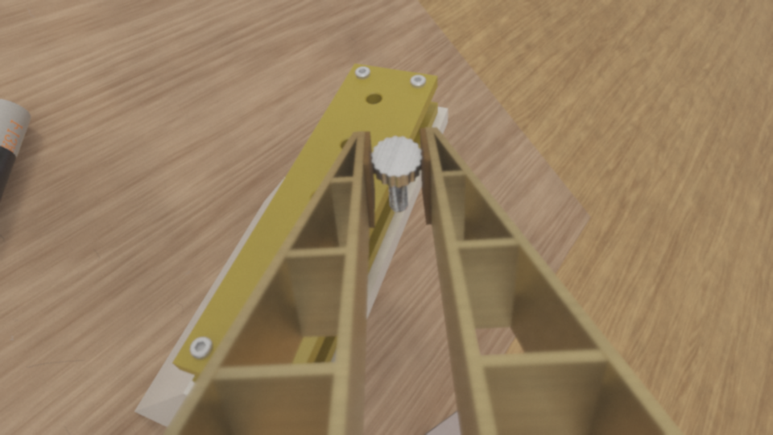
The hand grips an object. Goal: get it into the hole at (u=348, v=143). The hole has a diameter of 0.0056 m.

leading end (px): [399, 205]
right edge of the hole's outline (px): [357, 142]
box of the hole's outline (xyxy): [340, 137, 357, 150]
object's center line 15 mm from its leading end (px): [397, 173]
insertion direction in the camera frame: [0.09, 0.60, 0.80]
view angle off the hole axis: 46.0 degrees
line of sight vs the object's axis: 32.3 degrees
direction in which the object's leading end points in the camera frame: [0.05, 0.51, 0.86]
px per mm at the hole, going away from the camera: 2.2
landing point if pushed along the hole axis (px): [400, 219]
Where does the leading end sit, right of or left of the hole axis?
right
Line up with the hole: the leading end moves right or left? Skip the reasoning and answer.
left
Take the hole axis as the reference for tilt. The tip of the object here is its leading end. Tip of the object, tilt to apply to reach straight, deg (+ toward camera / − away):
6.3°
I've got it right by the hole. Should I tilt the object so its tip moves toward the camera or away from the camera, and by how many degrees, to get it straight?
Tip toward the camera, 6.3°
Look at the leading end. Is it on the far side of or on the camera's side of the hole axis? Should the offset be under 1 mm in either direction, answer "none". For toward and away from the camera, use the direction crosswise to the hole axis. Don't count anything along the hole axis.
camera's side
